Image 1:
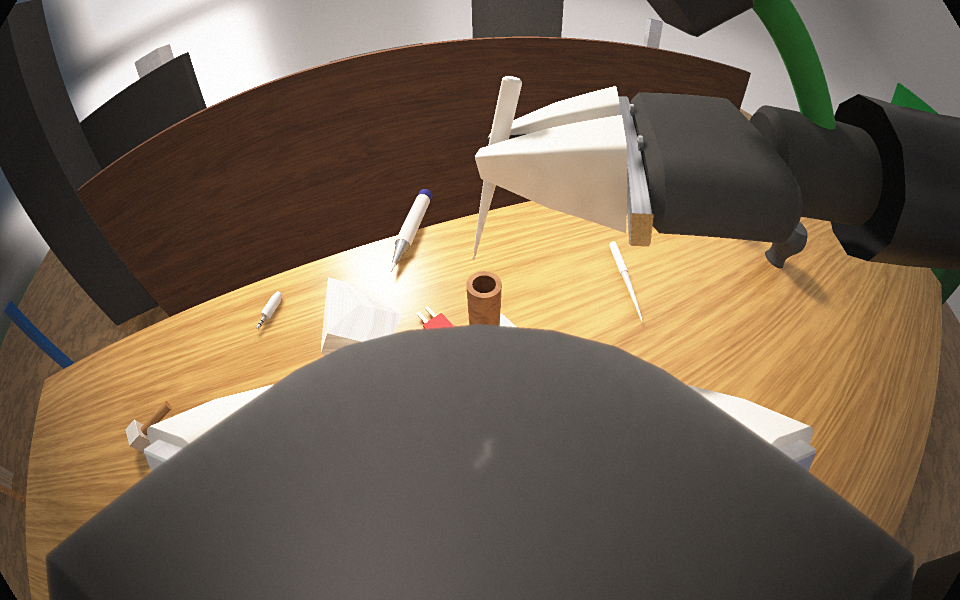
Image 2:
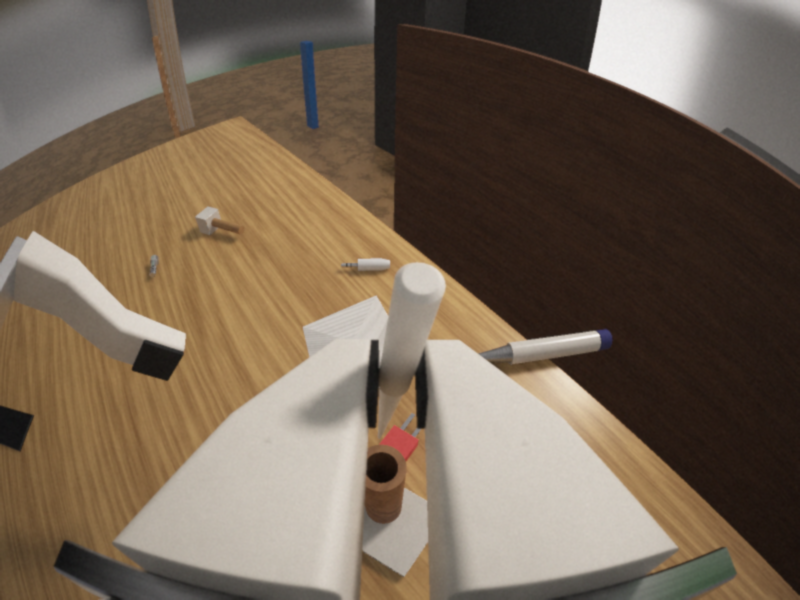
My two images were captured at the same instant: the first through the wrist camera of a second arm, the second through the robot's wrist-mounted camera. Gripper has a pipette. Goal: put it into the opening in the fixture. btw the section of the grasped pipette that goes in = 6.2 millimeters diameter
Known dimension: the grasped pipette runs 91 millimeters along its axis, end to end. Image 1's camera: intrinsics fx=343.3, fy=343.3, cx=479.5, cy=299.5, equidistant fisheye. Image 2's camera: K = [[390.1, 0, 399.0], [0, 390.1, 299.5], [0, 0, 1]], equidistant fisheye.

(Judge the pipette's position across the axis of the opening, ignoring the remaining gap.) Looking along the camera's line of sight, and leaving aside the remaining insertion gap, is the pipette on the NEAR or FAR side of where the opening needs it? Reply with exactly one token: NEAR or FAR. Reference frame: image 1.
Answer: FAR
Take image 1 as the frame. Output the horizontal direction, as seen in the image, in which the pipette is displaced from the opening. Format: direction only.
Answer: left
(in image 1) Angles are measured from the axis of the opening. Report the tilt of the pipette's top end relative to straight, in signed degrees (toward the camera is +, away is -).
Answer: -2.0°
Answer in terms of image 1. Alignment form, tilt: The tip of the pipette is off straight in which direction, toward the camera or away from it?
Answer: The tip is off straight by 2.0° toward the camera.
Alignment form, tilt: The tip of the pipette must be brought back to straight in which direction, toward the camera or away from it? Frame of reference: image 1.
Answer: The tip must be brought back 2.0° away from the camera.
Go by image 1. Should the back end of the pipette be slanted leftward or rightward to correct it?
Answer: It should be slanted leftward.
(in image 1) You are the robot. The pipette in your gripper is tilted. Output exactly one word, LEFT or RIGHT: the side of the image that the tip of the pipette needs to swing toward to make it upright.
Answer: RIGHT
